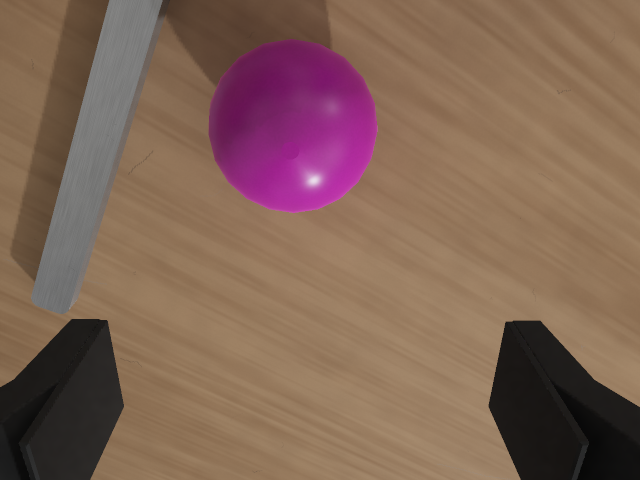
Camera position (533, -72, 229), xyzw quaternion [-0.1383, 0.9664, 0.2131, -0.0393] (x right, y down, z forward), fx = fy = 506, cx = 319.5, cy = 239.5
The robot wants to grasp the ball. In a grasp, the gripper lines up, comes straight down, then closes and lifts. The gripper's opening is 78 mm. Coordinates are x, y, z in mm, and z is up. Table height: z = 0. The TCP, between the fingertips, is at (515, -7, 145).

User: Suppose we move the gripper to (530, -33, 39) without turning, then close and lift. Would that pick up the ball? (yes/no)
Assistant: yes
